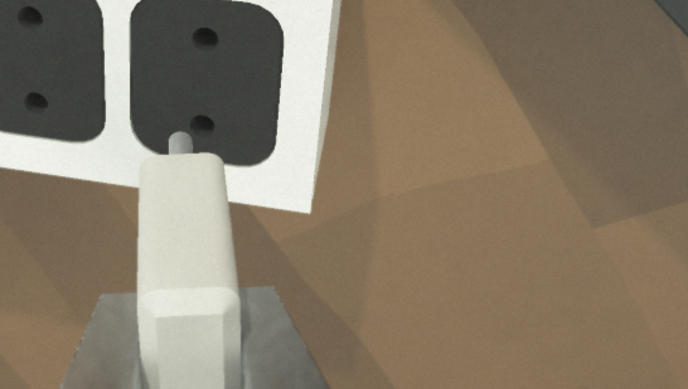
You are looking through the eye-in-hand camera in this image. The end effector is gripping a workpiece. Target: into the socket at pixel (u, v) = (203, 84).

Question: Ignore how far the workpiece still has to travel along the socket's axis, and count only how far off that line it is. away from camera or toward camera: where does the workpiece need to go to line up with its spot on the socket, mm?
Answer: toward camera, 17 mm

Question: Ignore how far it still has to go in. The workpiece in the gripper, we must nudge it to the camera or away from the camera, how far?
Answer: To the camera, 17 mm.

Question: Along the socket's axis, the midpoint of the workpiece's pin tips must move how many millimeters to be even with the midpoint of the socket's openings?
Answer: 8 mm

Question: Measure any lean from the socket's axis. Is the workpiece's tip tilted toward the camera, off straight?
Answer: No.

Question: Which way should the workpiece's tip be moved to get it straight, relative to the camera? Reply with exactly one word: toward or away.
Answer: toward

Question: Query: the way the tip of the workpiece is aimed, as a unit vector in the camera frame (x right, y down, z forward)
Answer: [-0.03, -0.49, 0.87]

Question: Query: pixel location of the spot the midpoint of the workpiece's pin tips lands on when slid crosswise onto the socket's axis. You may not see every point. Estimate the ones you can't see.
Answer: (195, 105)

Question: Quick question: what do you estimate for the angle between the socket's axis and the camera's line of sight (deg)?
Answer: 32.2

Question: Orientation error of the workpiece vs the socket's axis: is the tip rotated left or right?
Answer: Left

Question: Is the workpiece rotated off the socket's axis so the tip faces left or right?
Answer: Left

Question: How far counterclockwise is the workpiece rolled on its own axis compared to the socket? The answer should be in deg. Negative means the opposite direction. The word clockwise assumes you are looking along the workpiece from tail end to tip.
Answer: 3.2

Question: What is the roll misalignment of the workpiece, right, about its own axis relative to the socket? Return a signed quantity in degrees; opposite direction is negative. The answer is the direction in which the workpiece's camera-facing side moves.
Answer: -3.2

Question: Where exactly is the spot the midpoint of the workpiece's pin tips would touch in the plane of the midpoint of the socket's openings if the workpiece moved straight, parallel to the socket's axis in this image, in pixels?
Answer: (190, 159)

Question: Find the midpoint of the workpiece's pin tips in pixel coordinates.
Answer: (182, 182)
